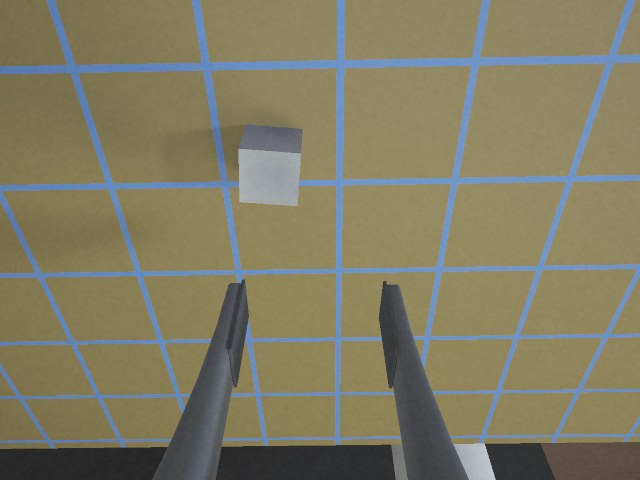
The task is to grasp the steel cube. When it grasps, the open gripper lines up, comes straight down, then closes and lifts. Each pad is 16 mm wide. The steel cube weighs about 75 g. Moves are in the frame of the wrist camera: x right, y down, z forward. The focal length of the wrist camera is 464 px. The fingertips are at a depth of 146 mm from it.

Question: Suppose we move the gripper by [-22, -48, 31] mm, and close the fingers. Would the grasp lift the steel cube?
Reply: Yes.

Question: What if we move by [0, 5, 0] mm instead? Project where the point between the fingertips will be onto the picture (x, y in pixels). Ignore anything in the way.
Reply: [314, 313]

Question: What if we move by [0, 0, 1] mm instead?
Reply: [314, 298]
